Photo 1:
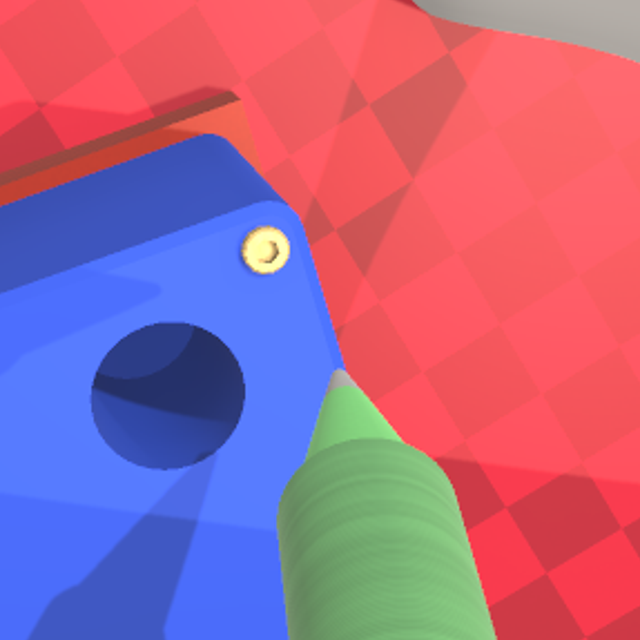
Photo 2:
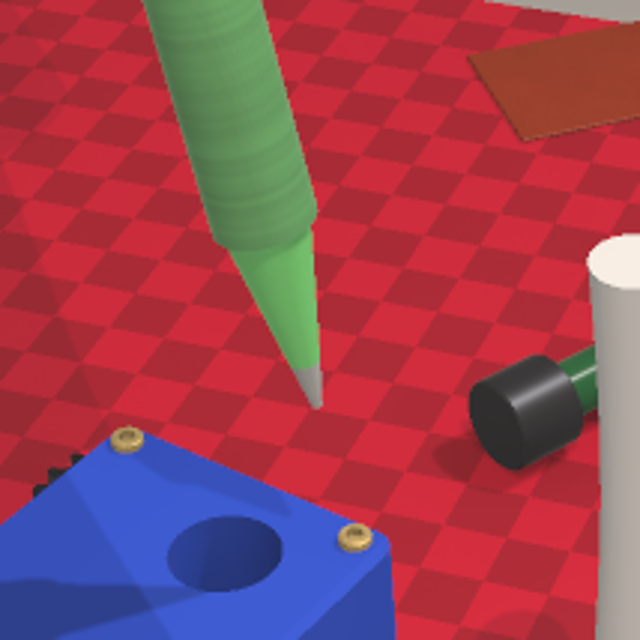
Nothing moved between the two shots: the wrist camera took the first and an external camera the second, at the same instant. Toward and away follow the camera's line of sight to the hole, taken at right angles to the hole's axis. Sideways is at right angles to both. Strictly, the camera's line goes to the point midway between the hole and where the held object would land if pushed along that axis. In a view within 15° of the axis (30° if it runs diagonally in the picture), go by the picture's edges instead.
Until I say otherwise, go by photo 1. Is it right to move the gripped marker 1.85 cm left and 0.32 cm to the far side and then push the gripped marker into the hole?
No. Tilt the gripped marker's rear end 9° right, pivoting on its leading end. Then make that move, and slide it straight in.
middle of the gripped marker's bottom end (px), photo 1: [339, 376]
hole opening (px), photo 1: [167, 396]
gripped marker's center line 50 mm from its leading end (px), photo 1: [379, 586]
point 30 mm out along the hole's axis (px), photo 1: [202, 471]
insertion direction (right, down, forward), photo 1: [0.00, -0.35, 0.94]
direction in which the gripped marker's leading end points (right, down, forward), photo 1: [0.13, -0.44, 0.89]
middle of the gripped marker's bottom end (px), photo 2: [317, 405]
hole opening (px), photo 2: [224, 553]
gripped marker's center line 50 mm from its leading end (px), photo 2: [243, 146]
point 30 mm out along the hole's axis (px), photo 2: [209, 415]
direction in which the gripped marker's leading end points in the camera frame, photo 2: [0.18, 0.83, 0.53]
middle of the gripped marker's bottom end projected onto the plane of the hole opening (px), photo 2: [331, 565]
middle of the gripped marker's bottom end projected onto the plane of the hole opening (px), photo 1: [282, 300]
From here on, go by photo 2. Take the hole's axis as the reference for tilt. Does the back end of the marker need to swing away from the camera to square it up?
No
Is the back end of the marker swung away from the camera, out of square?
Yes
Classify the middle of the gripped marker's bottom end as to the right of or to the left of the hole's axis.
right
